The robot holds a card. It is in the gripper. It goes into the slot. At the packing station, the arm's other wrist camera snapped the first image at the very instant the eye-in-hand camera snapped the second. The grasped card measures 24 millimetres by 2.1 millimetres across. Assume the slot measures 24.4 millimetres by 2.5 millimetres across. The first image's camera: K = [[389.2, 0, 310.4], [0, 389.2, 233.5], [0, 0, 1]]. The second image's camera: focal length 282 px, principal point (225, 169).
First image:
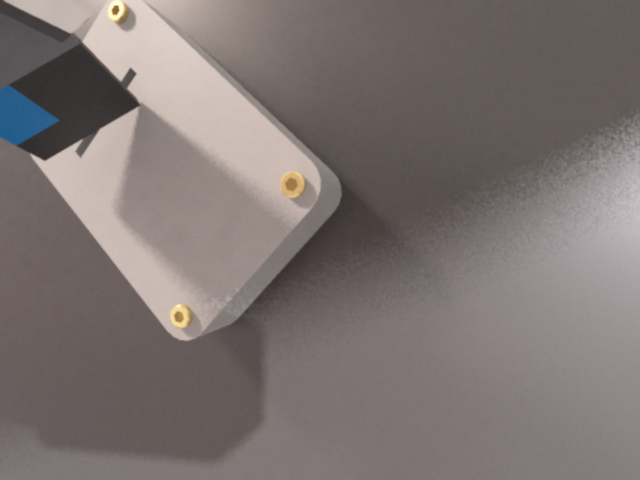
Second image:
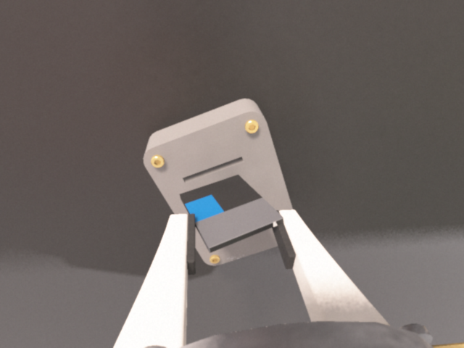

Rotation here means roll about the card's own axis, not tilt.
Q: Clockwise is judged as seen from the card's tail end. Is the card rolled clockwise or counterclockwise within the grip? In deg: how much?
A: 10° counterclockwise
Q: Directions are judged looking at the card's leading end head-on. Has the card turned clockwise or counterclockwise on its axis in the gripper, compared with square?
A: clockwise
